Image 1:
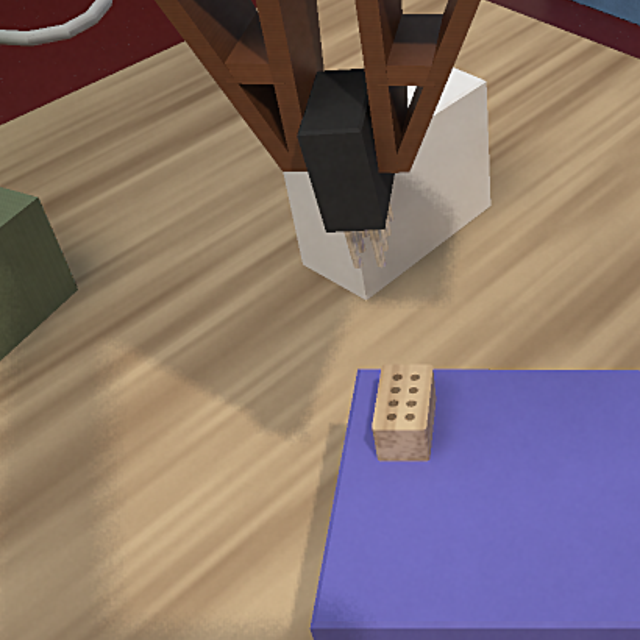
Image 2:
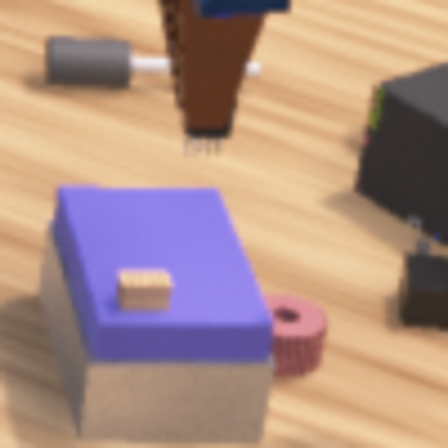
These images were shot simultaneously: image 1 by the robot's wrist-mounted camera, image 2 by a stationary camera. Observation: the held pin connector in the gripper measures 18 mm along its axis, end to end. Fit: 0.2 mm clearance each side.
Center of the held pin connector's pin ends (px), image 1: (374, 241)
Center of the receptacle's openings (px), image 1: (403, 396)
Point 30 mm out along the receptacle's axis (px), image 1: (380, 230)
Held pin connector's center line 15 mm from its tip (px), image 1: (344, 126)
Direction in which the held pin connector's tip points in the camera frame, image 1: [0.07, 0.69, 0.72]
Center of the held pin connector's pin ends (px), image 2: (201, 152)
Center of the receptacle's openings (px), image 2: (145, 279)
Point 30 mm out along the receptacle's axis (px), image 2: (160, 175)
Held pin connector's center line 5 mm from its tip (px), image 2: (204, 135)
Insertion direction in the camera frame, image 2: [-0.07, 0.86, 0.50]
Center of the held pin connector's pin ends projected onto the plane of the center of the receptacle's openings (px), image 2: (182, 277)
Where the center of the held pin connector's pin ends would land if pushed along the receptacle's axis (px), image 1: (403, 448)
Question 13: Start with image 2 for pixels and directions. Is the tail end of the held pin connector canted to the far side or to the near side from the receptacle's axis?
Near side
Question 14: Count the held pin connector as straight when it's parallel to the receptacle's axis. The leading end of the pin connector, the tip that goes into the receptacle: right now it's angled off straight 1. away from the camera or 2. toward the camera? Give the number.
1
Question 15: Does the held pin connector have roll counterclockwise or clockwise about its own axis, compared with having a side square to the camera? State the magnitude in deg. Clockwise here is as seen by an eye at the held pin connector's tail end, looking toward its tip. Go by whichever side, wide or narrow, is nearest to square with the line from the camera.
Unclear from this view: probably between 8° counterclockwise and 67° counterclockwise. I'd look again from closer, or from another side.
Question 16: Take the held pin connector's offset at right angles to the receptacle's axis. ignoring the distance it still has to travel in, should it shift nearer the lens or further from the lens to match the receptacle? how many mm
nearer the lens, 3.5 mm
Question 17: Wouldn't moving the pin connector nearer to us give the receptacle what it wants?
Yes
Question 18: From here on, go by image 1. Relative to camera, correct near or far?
Far
